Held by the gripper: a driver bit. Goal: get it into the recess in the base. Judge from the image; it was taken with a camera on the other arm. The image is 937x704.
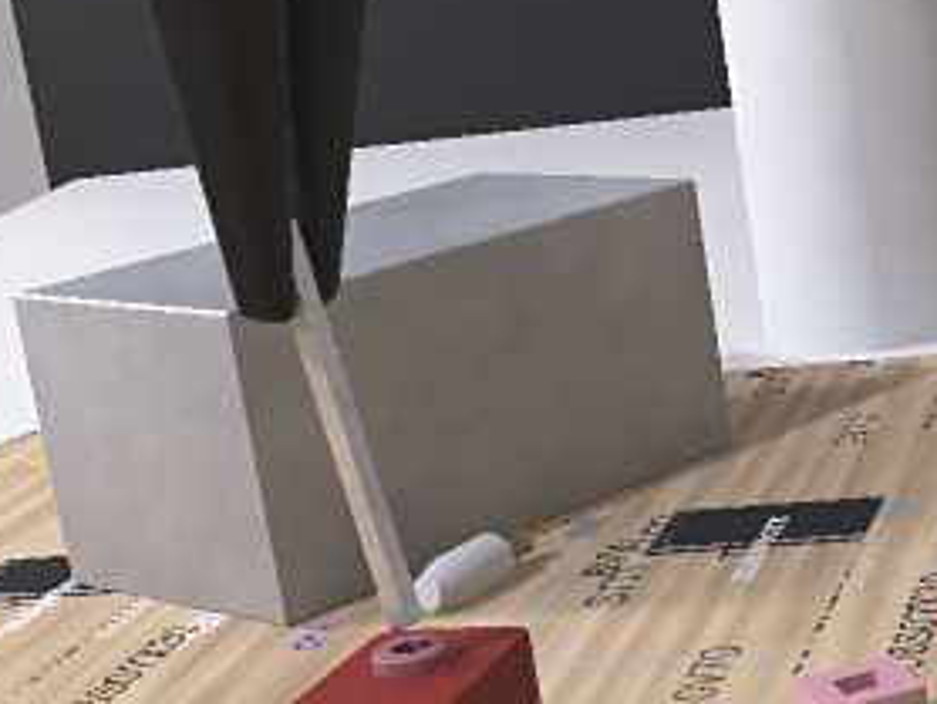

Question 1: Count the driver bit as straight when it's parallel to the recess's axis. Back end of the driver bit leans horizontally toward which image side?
Left
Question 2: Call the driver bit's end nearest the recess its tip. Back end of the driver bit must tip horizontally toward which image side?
Right
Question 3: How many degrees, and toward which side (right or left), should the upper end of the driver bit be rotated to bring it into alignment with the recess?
7° to the right
